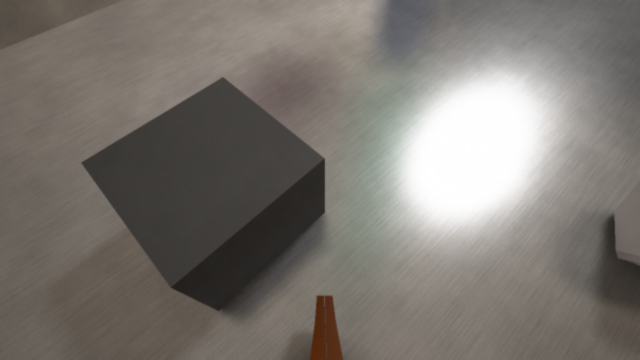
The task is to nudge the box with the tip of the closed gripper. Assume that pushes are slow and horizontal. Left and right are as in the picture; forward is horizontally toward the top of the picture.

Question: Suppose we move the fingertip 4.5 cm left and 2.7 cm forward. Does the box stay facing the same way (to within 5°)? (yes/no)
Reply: no

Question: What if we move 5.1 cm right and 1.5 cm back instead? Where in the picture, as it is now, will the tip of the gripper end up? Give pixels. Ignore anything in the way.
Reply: (454, 345)

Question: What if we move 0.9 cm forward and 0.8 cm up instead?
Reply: (324, 278)

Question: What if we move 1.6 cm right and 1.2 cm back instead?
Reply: (364, 335)

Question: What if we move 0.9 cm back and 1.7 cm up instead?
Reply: (324, 322)

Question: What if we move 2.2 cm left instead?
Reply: (273, 305)
